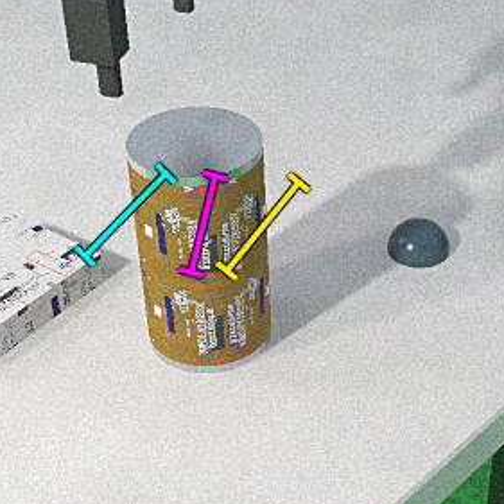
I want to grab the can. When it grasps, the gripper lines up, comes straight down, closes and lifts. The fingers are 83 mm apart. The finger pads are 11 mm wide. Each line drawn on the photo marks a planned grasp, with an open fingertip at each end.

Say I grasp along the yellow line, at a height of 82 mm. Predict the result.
It slips out as the fingers close.
